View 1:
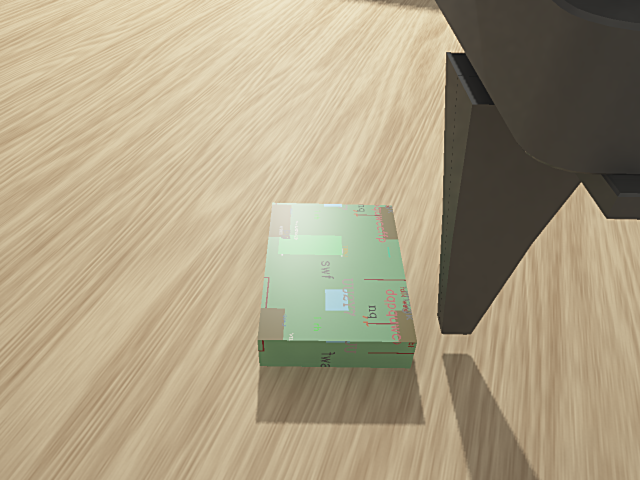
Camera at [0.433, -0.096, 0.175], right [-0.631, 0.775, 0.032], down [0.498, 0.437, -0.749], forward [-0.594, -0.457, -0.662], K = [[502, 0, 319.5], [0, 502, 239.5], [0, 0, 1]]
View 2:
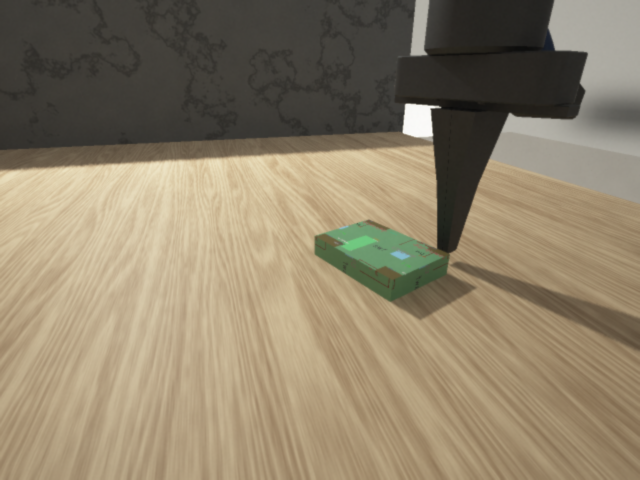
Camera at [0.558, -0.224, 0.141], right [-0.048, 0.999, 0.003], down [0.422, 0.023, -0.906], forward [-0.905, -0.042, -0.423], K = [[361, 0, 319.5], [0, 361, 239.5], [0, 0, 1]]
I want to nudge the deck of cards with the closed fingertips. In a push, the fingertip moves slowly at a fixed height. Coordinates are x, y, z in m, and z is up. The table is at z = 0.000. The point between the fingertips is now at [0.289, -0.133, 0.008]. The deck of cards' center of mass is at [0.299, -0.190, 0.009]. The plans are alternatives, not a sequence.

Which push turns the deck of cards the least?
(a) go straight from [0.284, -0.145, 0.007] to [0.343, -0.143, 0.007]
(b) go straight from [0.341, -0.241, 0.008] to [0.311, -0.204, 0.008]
(b)

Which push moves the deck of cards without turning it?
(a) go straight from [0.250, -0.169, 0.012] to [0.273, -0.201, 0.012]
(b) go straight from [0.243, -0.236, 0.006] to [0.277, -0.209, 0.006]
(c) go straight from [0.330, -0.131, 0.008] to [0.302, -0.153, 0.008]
(b)

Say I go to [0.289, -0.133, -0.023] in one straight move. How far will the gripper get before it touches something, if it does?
About 0.009 m

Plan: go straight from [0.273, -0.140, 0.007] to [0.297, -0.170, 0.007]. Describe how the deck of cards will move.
It slides, and turns clockwise by about 5° (seen from above).

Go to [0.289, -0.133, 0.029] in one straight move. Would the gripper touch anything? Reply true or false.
false

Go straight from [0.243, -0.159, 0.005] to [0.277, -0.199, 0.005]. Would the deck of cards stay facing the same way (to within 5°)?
No.

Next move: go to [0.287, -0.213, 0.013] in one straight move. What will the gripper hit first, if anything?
The deck of cards

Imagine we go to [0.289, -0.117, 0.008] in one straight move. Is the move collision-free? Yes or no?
Yes
